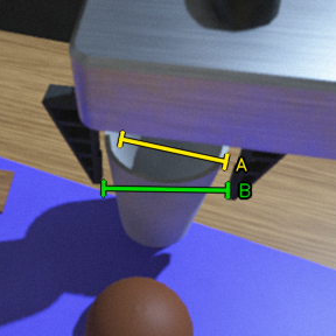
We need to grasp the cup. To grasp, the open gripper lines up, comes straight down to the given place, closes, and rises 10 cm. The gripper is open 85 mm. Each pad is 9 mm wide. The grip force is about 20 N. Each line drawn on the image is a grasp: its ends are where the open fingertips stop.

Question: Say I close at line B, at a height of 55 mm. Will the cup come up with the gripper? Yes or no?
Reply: Yes
